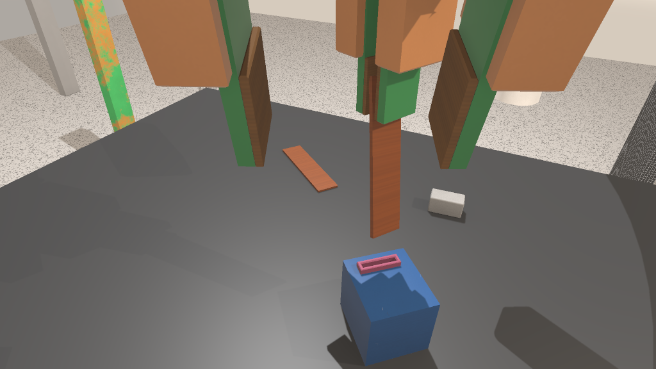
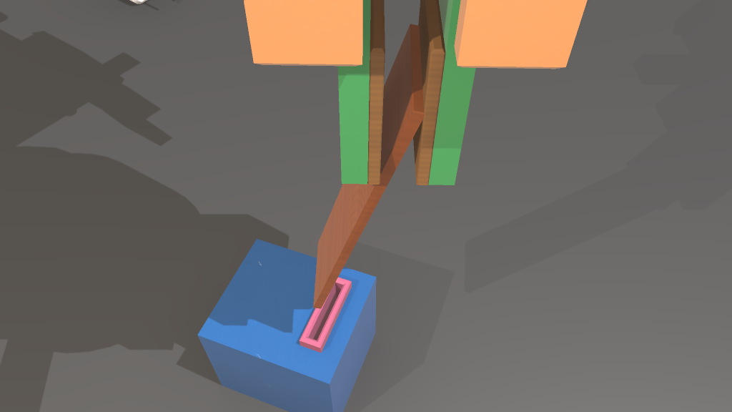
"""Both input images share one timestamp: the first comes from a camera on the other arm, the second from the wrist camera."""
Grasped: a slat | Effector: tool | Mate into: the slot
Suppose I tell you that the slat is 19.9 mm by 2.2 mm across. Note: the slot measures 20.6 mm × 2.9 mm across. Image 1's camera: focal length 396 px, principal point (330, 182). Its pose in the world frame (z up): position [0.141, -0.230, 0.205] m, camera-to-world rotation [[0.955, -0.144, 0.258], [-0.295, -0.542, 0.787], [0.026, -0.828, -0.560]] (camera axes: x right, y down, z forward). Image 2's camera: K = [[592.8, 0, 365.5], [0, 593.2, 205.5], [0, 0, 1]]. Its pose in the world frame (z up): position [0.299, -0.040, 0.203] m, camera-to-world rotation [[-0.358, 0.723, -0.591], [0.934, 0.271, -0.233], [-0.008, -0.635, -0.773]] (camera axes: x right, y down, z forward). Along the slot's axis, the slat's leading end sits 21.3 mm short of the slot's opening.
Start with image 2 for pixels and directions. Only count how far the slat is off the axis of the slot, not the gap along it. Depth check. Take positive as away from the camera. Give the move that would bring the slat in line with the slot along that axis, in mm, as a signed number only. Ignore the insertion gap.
+1.1
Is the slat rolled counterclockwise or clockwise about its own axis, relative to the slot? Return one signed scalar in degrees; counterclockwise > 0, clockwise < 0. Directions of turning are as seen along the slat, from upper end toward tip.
20.5
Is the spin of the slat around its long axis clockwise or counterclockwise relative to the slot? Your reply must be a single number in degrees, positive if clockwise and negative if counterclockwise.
-20.5
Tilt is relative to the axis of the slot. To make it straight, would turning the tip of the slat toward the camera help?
Yes
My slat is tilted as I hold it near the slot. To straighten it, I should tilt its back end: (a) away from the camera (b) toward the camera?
a
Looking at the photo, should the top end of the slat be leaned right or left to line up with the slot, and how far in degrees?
Left, 14.1°
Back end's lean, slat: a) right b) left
a
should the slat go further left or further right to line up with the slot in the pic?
further right
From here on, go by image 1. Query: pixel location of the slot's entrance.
(379, 261)
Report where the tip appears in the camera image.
(385, 233)
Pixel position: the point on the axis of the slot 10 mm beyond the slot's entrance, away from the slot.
(380, 248)
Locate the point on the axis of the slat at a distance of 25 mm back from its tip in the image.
(385, 189)
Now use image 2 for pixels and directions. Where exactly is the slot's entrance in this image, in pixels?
(326, 309)
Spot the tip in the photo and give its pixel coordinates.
(319, 274)
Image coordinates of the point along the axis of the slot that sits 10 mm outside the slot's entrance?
(324, 292)
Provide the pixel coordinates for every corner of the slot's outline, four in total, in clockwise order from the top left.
(334, 281), (343, 283), (316, 339), (308, 336)
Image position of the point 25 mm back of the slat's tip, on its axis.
(339, 232)
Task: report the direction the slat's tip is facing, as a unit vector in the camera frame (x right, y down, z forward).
[-0.26, 0.51, 0.82]
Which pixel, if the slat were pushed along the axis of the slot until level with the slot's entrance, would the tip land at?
(324, 312)
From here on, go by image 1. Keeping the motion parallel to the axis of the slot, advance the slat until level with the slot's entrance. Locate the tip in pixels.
(381, 261)
